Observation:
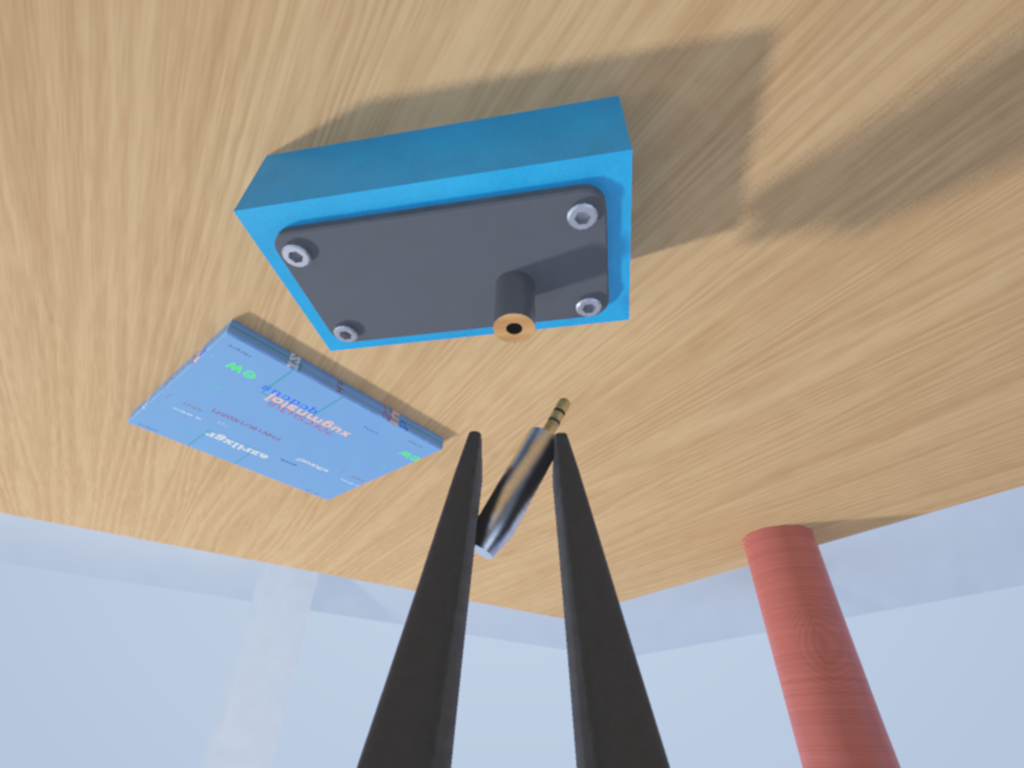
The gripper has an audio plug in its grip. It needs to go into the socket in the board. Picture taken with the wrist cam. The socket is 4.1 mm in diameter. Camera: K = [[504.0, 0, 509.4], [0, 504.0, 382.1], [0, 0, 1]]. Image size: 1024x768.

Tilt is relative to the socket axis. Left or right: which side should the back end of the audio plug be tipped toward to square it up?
Right
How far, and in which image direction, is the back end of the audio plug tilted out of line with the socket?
27° to the left
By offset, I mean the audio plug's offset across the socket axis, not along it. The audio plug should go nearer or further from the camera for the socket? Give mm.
Nearer, 29.5 mm.
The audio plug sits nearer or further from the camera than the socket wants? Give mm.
Further, 29.5 mm.
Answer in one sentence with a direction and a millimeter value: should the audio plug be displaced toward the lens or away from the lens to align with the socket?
It should be displaced 29.5 mm toward the lens.
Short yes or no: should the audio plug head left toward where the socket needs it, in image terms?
Yes
